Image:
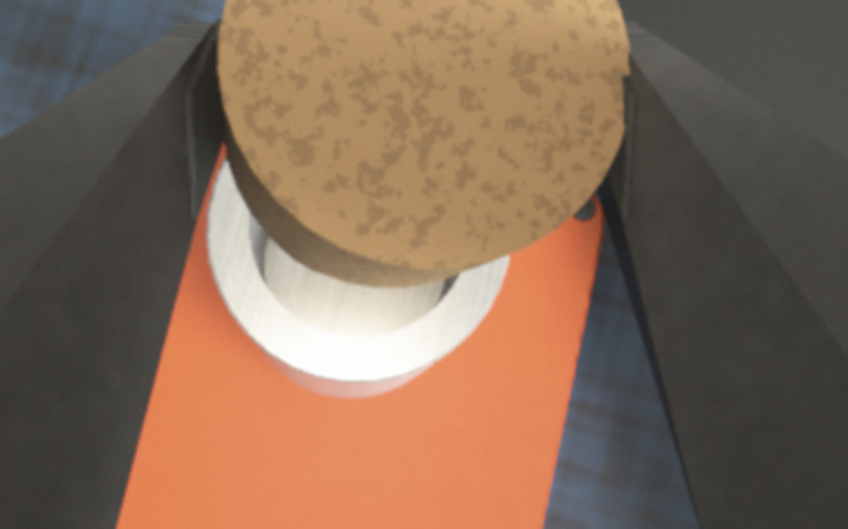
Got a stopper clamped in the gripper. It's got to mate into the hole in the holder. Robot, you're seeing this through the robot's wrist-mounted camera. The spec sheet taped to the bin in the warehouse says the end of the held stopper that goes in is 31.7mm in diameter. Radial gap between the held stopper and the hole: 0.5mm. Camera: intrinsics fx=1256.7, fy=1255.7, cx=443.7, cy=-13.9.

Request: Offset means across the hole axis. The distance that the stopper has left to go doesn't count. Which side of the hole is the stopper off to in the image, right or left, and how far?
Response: Left, 1.1 mm
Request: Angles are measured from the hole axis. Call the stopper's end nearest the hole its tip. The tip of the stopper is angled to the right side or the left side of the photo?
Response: It is angled to the left side.
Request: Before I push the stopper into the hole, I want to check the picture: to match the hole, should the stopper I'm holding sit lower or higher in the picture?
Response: higher
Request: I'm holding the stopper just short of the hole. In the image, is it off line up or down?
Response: down
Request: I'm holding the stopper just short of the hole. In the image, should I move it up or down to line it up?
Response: up
